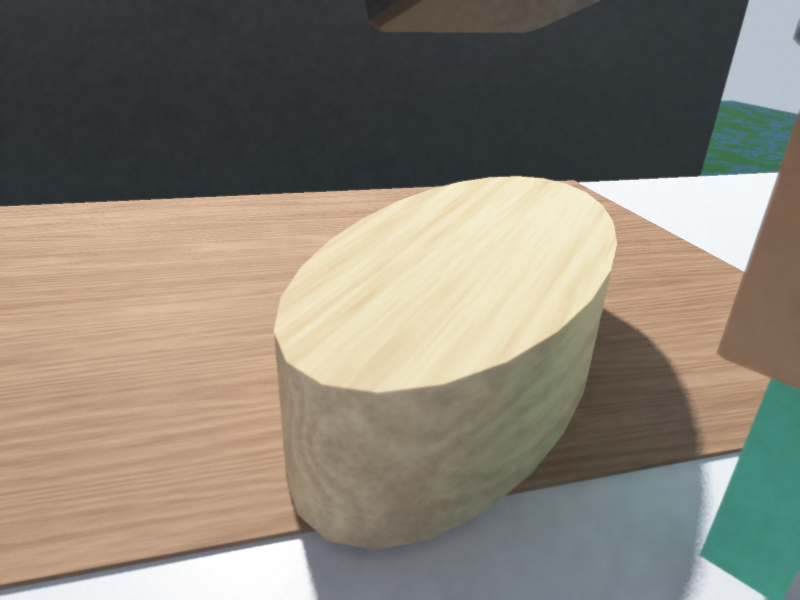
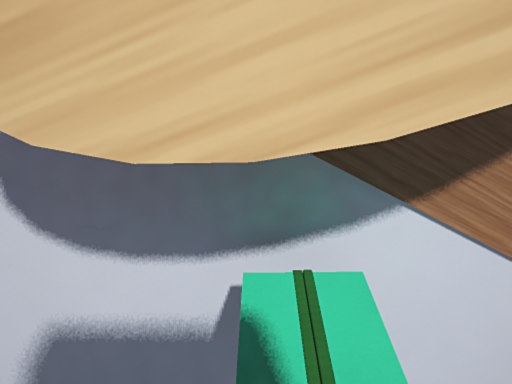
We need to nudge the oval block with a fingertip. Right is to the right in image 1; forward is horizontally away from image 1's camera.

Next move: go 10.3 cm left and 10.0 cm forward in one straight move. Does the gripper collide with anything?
Yes
